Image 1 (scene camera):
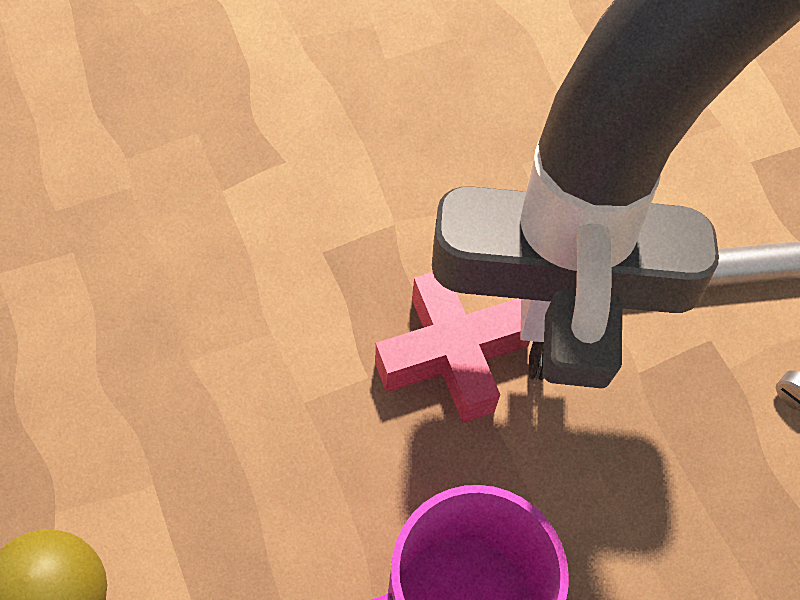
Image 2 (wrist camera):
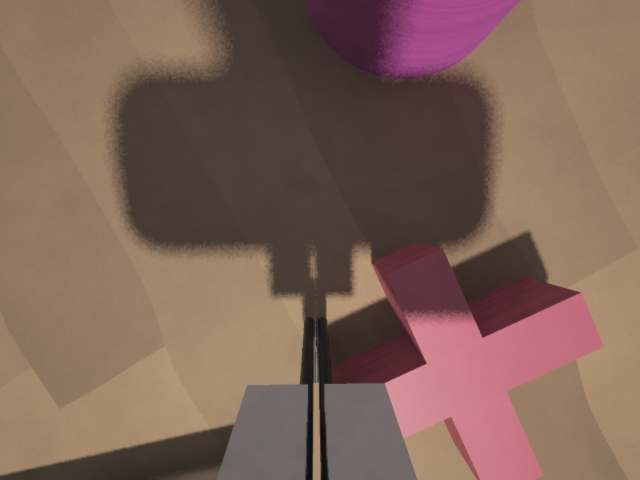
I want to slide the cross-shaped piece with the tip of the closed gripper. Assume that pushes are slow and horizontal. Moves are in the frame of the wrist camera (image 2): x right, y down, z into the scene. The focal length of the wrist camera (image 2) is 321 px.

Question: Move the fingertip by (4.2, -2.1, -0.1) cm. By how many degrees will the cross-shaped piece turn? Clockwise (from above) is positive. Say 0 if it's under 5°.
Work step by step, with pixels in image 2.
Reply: The push goes from (315, 336) to (430, 280).
In image 2, it goes mostly right.
The center of mass is at (449, 359). Projected to the push's height, it's at (440, 350).
The push's line passes above the center of mass.
Pushing right, above the center of mass, turns it clockwise.
Answer: 28

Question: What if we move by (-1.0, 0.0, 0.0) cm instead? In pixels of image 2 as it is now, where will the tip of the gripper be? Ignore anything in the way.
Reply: (289, 336)

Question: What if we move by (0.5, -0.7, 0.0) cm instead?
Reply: (328, 318)

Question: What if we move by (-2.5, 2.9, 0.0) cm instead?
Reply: (248, 414)
